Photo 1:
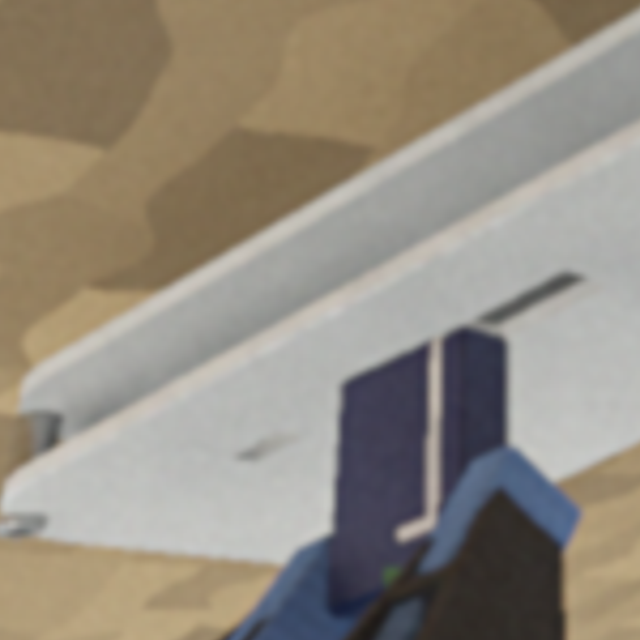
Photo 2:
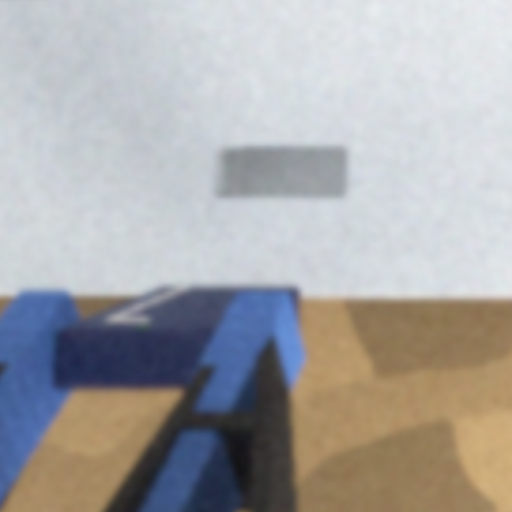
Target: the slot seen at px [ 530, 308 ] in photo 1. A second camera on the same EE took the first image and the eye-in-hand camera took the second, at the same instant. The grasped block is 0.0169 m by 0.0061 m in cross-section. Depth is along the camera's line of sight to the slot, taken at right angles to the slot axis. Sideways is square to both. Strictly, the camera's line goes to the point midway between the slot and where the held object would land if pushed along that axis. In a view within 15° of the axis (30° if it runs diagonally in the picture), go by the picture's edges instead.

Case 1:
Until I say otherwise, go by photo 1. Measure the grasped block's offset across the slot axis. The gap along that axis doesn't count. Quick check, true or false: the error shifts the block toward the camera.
True
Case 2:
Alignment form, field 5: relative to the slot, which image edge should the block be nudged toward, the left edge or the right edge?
Right edge
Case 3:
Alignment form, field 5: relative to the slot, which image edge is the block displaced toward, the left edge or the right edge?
Left edge
